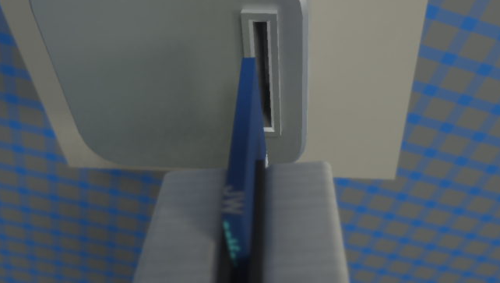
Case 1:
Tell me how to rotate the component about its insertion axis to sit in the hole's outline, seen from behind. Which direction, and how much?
Clockwise, 2.8 degrees

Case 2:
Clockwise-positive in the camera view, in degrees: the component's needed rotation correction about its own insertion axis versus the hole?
2.8°

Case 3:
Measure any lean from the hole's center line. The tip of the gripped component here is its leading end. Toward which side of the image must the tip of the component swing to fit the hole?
Right

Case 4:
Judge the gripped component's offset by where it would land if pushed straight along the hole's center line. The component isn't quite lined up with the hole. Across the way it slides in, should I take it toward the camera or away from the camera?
toward

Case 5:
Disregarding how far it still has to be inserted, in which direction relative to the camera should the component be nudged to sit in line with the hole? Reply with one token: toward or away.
toward

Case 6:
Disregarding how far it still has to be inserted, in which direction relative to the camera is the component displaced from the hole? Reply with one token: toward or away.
away
